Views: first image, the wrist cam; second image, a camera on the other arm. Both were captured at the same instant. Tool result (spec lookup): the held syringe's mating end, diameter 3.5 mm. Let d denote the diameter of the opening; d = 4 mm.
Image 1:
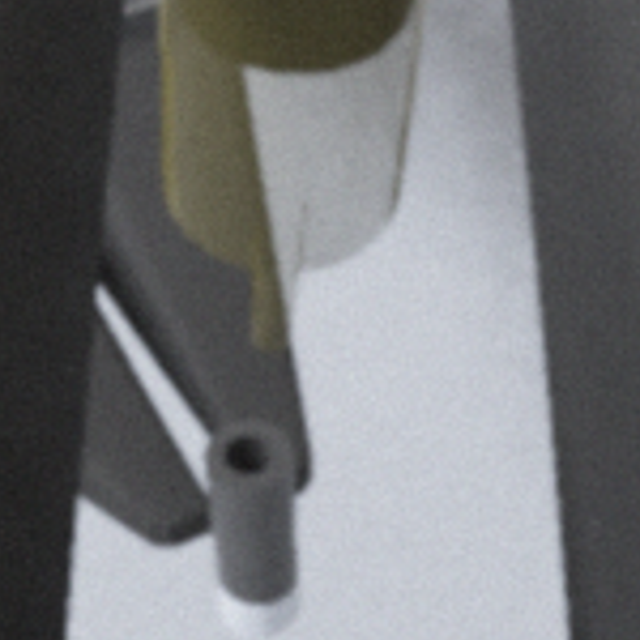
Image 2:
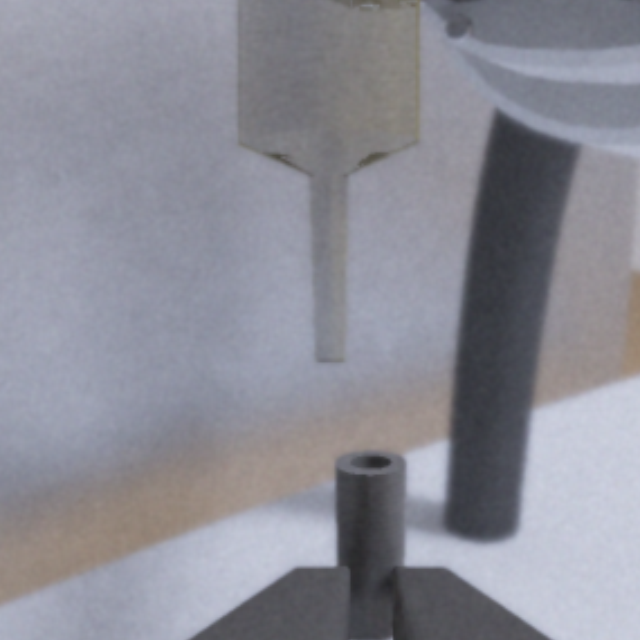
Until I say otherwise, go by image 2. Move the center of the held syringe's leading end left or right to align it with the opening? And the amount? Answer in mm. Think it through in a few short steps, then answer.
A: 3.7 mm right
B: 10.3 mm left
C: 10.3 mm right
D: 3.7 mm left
Tip at (330, 361), opening at (370, 462)
Gap along the axis ≈ 10.5 mm
Pushed straight in, it lands at (332, 469)
Its miss has a component of 38.5 px left
Scale that way ≈ 10.51 px/mm
Offset = 38.5 / 10.51 = 3.7 mm
Answer: A
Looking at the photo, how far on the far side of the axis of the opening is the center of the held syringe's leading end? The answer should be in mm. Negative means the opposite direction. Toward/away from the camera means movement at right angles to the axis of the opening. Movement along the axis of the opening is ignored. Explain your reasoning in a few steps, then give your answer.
Image 2: tip at (330, 361), opening at (370, 462)
Image 1: tip at (272, 337), opening at (248, 454)
Let g be the gap along the axis, d the offset away from image 2's camera, and s the offset to the right in image 2
s ≈ -3.7 mm
In image 2 it looks 9.2 mm out along the axis: 0.94 g + 0.34 d + 0.01 s = 9.2
In image 1 it looks 8.9 mm out along the axis: 0.59 g - 0.73 d - 0.35 s = 8.9
Solving: g = 10.5 mm, d = -1.9 mm
Answer: -1.9
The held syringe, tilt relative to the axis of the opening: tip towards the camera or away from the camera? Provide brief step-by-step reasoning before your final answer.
If it were straight, the held syringe would be seen about 76° from end-on
It's seen about 84° from end-on
Its tail end leans 84 - 76 = 8° away from the camera, so its tip points towards the camera
Answer: towards
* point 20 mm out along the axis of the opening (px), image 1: (236, 291)
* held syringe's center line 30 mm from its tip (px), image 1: (288, 79)
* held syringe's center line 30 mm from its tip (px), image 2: (328, 37)
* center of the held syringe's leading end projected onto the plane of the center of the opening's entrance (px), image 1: (276, 419)
